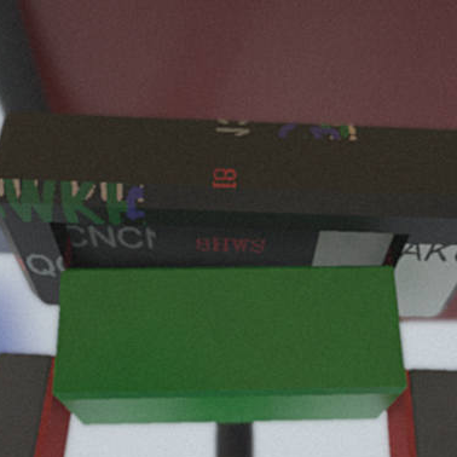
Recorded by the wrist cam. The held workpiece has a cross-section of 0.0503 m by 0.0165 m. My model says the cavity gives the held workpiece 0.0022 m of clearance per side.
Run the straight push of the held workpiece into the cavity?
No. Tilt the held workpiece's rear end 2° to the left and 8° nearer to the camera, pivoting on its leading end. Then push it straight in.
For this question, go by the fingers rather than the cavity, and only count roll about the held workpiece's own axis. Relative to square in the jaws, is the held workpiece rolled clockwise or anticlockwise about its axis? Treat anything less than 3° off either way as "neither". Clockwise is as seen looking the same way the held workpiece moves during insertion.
neither
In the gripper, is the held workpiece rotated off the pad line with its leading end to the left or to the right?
left
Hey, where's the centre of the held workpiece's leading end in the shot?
[228, 289]
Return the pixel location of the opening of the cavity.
[229, 270]
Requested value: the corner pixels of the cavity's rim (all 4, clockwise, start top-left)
[48, 221], [410, 234], [377, 310], [77, 301]
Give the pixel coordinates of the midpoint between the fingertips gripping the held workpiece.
[231, 376]
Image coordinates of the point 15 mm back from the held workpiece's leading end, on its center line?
[230, 375]
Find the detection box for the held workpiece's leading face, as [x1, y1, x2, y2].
[68, 265, 386, 310]
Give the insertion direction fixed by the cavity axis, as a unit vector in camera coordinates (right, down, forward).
[0.01, -0.90, 0.44]
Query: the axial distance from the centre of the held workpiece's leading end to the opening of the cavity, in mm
4 mm
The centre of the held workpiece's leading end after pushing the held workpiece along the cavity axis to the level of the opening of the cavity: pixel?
[229, 271]
